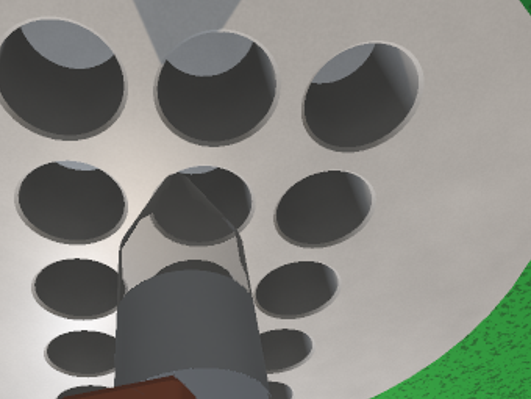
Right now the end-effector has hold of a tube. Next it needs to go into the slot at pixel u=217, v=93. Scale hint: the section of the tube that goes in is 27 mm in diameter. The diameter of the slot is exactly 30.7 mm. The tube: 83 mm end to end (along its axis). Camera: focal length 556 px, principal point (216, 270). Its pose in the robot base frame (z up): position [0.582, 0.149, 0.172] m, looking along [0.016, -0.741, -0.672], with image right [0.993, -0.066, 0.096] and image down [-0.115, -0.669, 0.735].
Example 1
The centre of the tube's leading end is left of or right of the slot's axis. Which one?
Left
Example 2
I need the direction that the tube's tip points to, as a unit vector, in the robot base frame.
[0.00, 0.00, -1.00]
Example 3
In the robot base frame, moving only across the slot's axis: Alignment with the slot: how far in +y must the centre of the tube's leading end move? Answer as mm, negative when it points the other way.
11.7
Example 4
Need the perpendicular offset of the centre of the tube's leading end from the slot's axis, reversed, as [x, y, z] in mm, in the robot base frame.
[12.9, 11.7, 0.0]
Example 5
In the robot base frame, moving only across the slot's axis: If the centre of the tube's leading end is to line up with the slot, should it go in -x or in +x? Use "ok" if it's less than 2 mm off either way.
+x
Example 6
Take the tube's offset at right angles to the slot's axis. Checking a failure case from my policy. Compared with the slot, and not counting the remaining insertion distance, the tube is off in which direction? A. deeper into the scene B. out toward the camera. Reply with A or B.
A
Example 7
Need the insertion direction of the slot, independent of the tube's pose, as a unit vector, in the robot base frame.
[0.00, 0.00, -1.00]
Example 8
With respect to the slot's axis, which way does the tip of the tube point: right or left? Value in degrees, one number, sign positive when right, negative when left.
0
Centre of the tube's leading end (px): (176, 184)
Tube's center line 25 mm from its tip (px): (181, 257)
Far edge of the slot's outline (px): (221, 143)
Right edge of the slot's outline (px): (276, 85)
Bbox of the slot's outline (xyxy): [157, 33, 276, 143]
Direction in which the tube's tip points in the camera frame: [-0.10, -0.73, 0.67]
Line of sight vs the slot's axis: 30°
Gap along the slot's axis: 20.1 mm
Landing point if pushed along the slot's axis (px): (172, 137)
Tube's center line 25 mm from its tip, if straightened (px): (181, 257)
